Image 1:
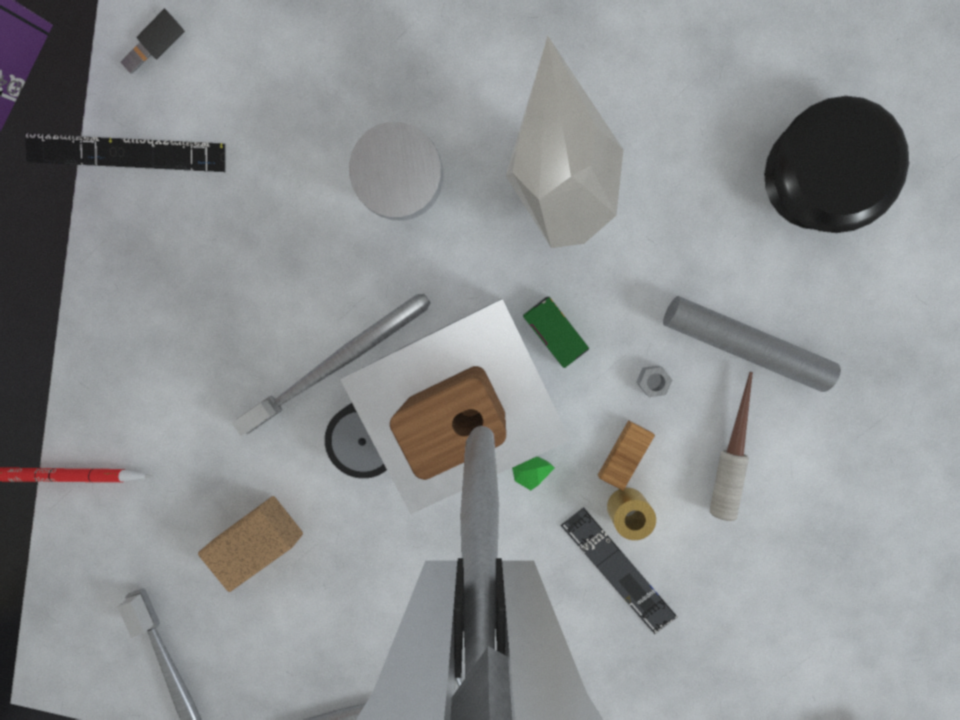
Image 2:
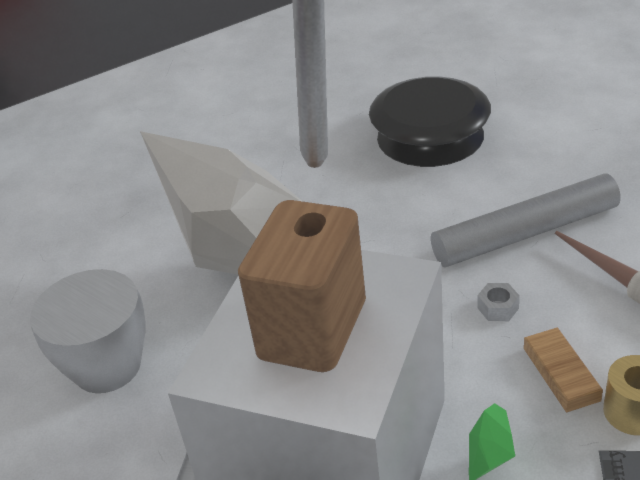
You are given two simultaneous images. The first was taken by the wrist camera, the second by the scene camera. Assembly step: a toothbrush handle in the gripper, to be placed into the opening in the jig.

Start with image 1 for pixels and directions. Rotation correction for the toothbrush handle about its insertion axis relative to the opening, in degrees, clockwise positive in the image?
+32

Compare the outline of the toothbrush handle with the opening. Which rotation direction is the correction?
Clockwise

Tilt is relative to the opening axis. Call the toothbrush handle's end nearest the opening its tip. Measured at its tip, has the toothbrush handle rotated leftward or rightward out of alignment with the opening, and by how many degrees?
Leftward, 2°

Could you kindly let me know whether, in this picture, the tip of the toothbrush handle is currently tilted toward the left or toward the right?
The tip is tilted toward the left.

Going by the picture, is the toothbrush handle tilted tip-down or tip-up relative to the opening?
tip-up

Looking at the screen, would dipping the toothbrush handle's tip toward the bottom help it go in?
Yes

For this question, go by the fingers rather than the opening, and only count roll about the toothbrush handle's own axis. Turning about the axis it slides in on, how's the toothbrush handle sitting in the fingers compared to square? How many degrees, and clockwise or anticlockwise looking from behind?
32 degrees clockwise

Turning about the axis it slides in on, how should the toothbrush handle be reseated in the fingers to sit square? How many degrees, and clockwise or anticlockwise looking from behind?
32 degrees anticlockwise

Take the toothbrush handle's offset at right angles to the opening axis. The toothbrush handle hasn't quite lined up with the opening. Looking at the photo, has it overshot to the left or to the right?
It has overshot to the right.

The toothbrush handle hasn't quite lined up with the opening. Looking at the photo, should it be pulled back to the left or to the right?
It should be pulled back to the left.
